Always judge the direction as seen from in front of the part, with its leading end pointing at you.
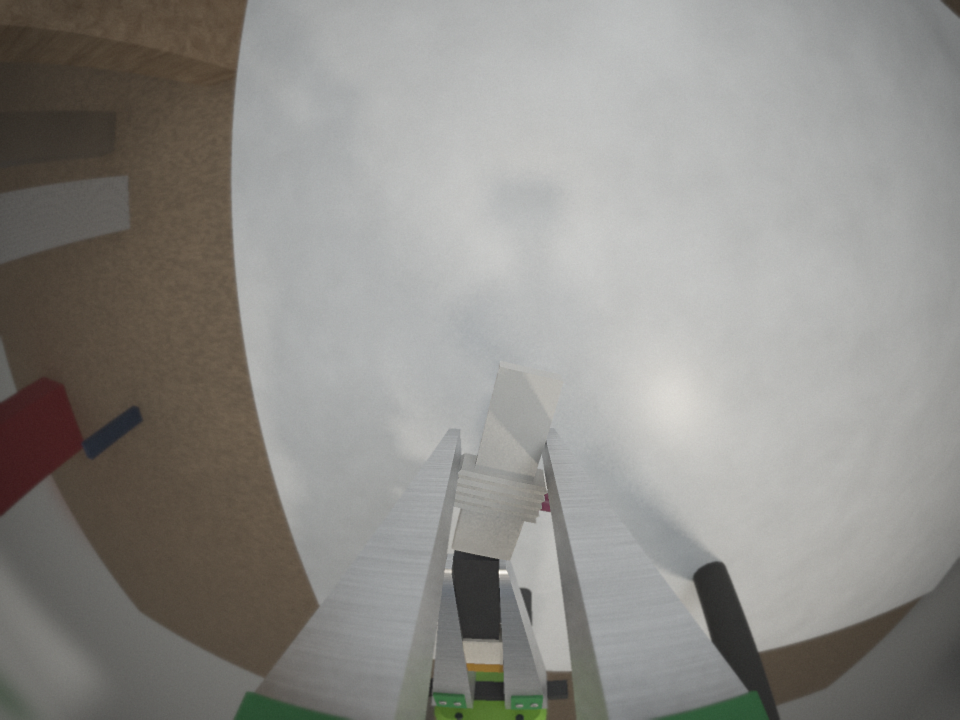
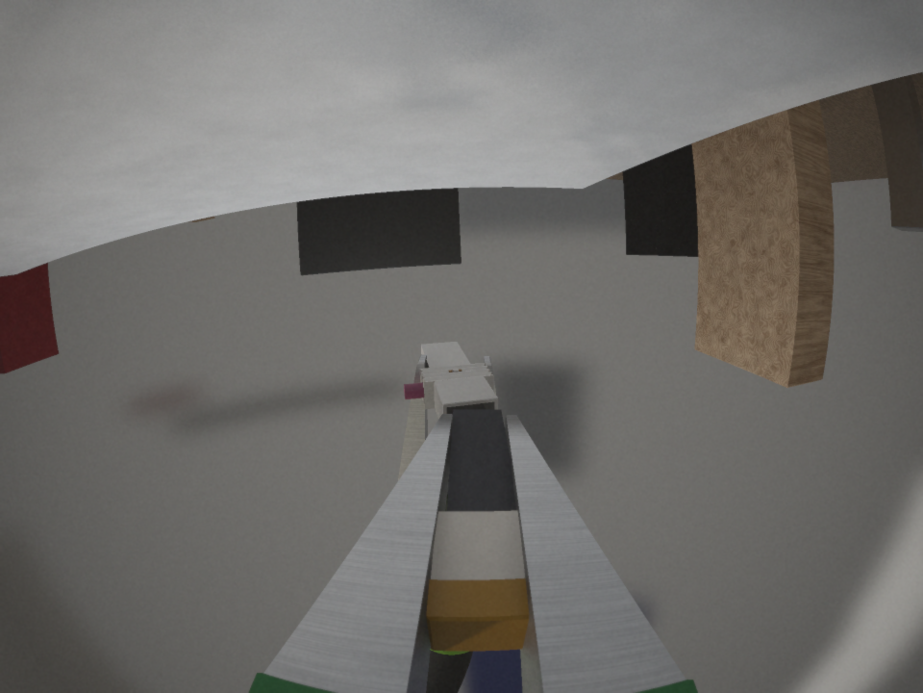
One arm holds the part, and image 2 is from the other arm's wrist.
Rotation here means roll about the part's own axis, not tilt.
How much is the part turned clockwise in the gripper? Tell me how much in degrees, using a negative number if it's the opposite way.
-1
